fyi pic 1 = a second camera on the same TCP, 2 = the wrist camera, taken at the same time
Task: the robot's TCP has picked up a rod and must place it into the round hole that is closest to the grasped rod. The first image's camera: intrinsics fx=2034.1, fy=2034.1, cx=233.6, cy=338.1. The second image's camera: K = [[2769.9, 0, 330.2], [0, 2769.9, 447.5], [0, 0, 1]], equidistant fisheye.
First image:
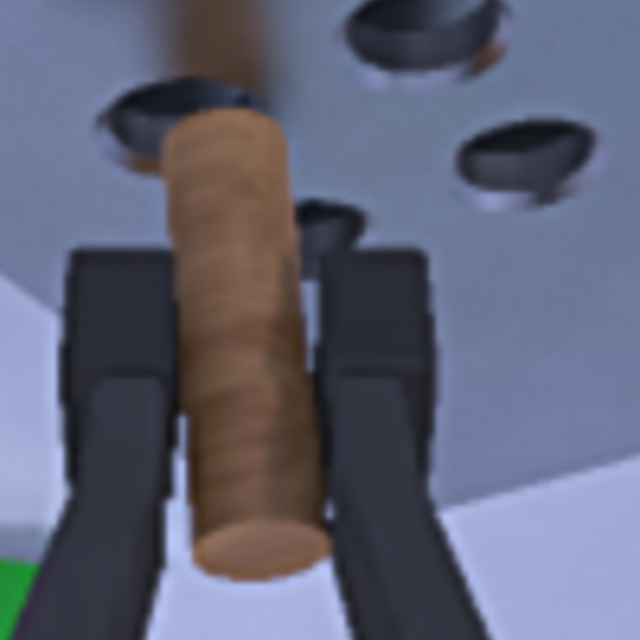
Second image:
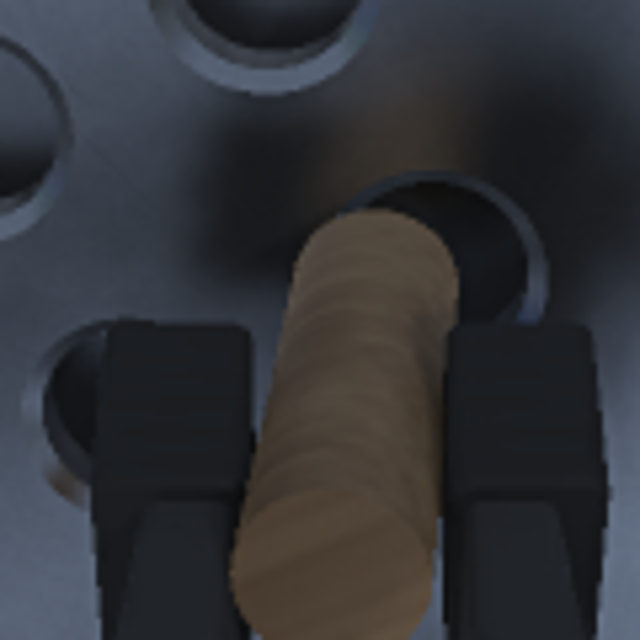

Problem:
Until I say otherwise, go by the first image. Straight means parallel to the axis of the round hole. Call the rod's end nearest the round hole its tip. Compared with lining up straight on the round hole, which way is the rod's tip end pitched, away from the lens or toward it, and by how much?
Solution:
Away from the lens, 3°
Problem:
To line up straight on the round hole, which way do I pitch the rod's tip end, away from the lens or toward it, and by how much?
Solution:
Toward the lens, 3°
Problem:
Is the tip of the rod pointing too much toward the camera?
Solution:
No
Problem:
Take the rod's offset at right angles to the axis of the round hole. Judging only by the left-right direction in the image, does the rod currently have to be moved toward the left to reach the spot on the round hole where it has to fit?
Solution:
Yes
